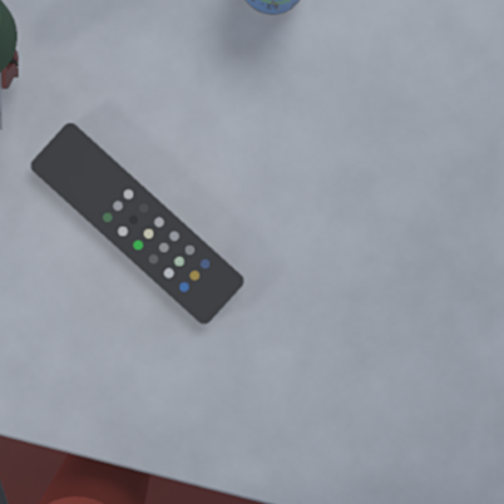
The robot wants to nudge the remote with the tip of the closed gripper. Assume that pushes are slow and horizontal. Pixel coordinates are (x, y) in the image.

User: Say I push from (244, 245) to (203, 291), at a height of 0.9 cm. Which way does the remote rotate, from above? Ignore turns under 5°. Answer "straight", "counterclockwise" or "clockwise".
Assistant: clockwise
